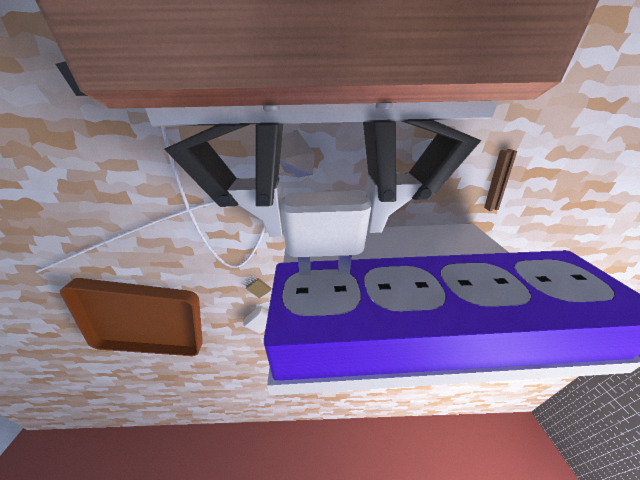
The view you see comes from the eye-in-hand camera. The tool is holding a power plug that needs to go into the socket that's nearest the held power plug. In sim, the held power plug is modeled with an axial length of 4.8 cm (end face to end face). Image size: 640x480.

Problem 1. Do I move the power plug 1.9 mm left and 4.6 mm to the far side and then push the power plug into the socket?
Not yet. That move goes the wrong way. Swing the power plug's back end 7° to the far side, pivoting on its leading end. Move the power plug 1.9 mm left and 4.6 mm to the near side. Then guide it straight in.

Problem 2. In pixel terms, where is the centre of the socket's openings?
[321, 289]

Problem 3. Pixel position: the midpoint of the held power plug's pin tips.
[324, 272]

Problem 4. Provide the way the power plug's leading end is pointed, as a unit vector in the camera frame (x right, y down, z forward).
[0.00, 0.76, 0.65]

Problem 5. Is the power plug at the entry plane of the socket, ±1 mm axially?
no

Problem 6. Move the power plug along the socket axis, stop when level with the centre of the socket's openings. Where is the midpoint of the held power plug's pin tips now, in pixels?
[324, 283]

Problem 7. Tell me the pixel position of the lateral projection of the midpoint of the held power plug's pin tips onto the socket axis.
[321, 277]

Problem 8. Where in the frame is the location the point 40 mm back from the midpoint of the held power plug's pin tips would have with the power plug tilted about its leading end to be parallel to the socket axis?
[324, 208]
